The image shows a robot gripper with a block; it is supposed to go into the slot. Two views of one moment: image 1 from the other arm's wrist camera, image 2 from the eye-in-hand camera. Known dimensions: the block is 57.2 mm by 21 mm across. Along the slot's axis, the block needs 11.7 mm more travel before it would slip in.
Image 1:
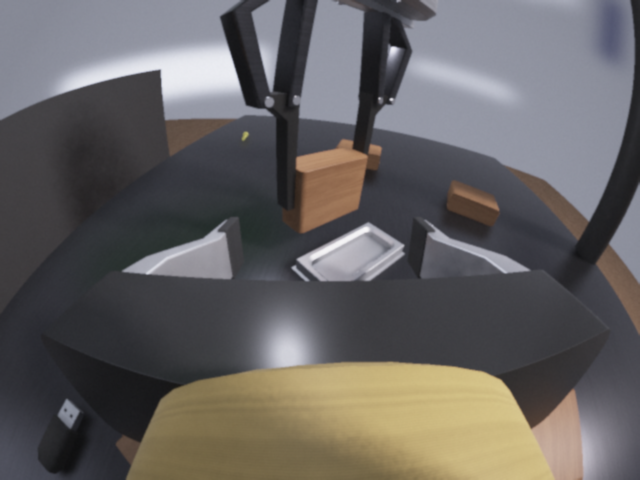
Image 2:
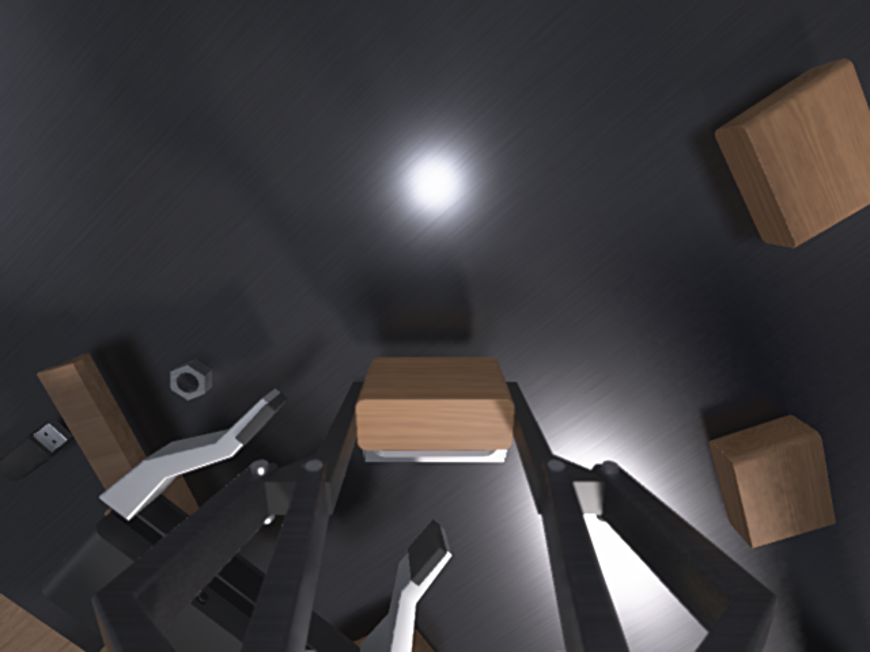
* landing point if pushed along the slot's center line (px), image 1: (320, 226)
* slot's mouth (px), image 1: (354, 251)
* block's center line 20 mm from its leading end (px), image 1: (325, 187)
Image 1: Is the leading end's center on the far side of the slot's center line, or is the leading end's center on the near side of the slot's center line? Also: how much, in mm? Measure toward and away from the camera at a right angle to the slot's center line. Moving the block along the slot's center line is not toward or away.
21.7 mm to the far side
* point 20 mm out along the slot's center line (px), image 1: (360, 227)
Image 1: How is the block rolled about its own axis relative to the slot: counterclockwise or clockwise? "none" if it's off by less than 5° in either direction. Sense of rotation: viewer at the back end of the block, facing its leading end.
none
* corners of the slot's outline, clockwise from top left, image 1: (307, 260), (369, 227), (394, 244), (335, 283)
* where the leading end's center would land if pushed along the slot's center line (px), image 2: (434, 368)
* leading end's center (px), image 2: (434, 378)
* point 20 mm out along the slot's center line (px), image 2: (434, 455)
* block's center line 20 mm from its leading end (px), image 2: (434, 398)
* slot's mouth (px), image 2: (434, 432)
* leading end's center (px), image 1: (322, 213)
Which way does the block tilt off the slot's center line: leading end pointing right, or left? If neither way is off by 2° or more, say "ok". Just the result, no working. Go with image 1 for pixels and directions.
ok
